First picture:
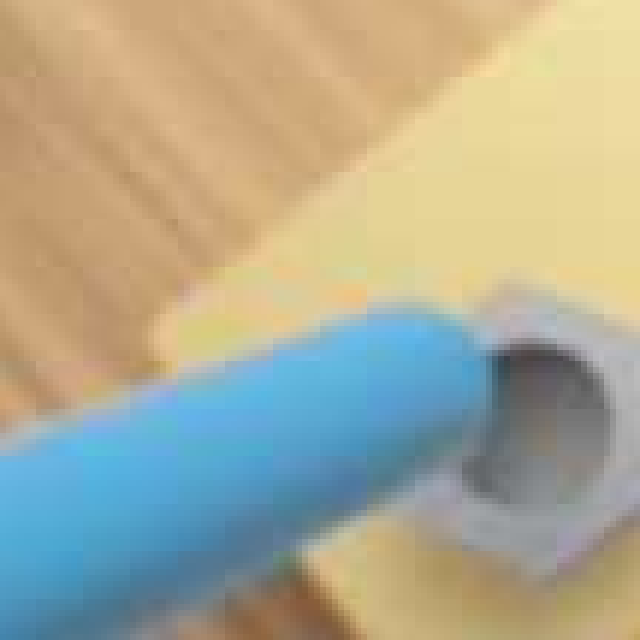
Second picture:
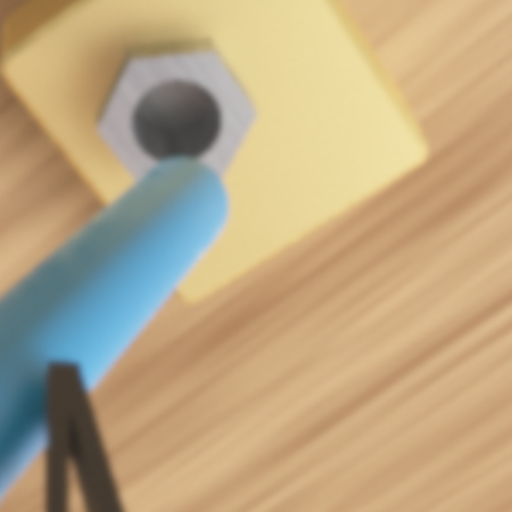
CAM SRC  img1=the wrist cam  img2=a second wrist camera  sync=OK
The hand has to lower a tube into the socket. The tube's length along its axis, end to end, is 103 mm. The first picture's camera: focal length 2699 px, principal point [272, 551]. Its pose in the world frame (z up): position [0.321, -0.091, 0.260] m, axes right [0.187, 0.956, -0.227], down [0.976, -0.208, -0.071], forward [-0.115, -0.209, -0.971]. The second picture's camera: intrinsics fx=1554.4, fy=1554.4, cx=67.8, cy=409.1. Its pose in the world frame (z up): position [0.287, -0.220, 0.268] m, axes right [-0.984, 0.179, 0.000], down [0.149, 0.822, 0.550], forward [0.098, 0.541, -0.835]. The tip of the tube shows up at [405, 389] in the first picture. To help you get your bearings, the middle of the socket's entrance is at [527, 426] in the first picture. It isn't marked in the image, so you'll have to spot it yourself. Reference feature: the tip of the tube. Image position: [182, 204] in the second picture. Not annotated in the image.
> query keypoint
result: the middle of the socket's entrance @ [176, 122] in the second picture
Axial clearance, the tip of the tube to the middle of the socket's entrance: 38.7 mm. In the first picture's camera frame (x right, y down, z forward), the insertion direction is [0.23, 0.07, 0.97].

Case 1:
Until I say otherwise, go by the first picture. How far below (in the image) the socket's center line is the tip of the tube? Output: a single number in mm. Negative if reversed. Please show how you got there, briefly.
Tip at [405, 389], socket at [527, 426]
Gap along the axis ≈ 38.7 mm
Pushed straight in, it lands at [485, 446]
Its miss has a component of 19.1 px toward the bottom of the picture
Scale that way ≈ 11.39 px/mm
Offset = 19.1 / 11.39 = 1.7 mm
Answer: 1.7
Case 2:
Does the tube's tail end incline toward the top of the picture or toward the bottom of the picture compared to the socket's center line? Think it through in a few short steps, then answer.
Tip at [405, 389]
50 mm back along its center line: [79, 536]
If it were straight, that would be at [244, 273]
The difference has a component of 250.8 px toward the bottom of the picture
At about 17.63 px/mm, that's 250.8 / 17.63 = 14.2 mm
Its tail end leans asin(14.2 / 50) = 16° that way, so its tip points toward the top of the picture
Answer: down
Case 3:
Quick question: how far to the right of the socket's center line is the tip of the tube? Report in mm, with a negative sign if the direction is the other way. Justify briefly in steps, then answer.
Tip at [405, 389], socket at [527, 426]
Gap along the axis ≈ 38.7 mm
Pushed straight in, it lands at [485, 446]
Its miss has a component of 42.7 px to the left
Scale that way ≈ 11.38 px/mm
Offset = 42.7 / 11.38 = 3.8 mm
Answer: -3.8
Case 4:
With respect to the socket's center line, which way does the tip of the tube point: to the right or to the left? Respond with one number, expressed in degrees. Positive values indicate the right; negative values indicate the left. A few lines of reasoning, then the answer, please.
Tip at [405, 389]
50 mm back along its center line: [79, 536]
If it were straight, that would be at [244, 273]
The difference has a component of 179.4 px to the left
At about 17.12 px/mm, that's 179.4 / 17.12 = 10.5 mm
Its tail end leans asin(10.5 / 50) = 12° that way, so its tip points to the right
Answer: 12
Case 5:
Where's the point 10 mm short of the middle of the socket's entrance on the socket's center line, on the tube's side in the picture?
[511, 412]
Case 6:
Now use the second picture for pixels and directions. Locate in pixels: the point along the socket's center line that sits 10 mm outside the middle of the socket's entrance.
[180, 147]
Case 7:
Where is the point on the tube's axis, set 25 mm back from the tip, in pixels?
[140, 246]
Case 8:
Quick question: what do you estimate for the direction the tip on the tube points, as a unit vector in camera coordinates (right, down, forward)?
[0.28, -0.34, 0.90]
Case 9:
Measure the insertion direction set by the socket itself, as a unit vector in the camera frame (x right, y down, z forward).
[0.00, -0.55, 0.84]
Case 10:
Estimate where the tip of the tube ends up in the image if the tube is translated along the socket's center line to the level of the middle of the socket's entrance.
[167, 101]
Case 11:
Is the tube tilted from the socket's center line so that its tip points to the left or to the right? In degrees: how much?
right, 14 deg
